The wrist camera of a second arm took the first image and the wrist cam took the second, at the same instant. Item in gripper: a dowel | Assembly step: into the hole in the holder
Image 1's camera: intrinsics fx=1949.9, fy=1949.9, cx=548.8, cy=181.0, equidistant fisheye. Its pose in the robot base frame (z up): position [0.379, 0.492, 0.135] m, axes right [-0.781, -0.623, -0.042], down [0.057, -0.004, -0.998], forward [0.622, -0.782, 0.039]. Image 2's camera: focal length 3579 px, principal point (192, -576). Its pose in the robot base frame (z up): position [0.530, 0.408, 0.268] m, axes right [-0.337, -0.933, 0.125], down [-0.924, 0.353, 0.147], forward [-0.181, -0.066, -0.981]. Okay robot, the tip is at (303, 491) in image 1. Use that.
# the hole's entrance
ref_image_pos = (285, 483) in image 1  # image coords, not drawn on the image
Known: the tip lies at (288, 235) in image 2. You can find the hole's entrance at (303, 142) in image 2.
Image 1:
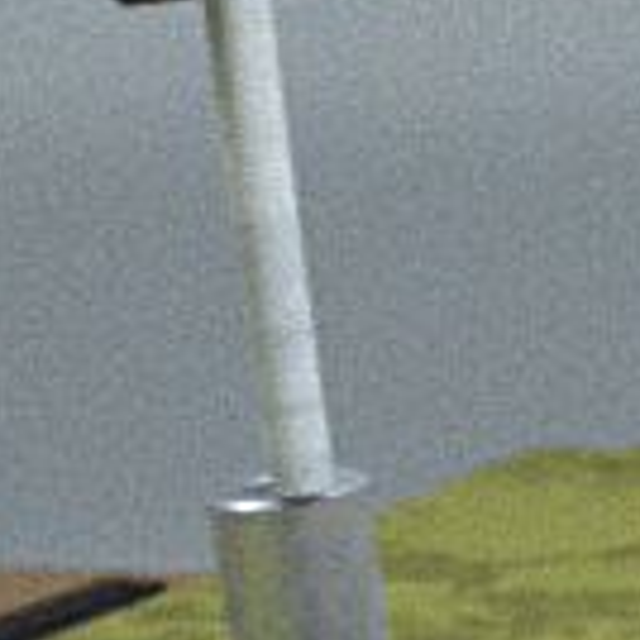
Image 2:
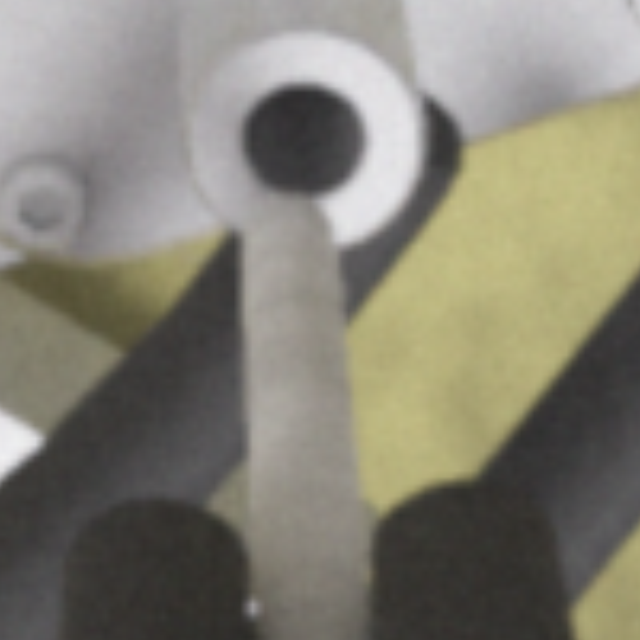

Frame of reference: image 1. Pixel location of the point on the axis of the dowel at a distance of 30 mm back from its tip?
(239, 20)
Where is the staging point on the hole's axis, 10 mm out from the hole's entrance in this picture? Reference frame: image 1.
(263, 334)
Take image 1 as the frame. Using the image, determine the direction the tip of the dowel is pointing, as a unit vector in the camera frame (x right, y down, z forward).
[0.12, 0.99, 0.07]
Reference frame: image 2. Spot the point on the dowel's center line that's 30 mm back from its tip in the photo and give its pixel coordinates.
(312, 591)
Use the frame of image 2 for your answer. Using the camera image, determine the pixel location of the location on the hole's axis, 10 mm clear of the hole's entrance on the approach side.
(311, 238)
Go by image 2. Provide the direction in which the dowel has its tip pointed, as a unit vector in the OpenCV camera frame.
[0.00, -0.19, 0.98]
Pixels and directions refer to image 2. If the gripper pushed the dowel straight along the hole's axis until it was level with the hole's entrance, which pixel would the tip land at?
(288, 234)
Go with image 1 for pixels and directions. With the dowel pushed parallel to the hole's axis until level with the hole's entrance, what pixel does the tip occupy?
(303, 494)
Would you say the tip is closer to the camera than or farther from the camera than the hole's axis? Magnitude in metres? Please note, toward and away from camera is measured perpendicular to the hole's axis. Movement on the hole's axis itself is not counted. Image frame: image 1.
closer, 0.004 m
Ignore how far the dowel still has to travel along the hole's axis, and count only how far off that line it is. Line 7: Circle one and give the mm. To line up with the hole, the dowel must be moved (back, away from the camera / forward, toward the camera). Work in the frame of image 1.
Back, away from the camera, 4 mm
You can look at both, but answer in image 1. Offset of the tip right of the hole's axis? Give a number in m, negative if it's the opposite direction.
0.001
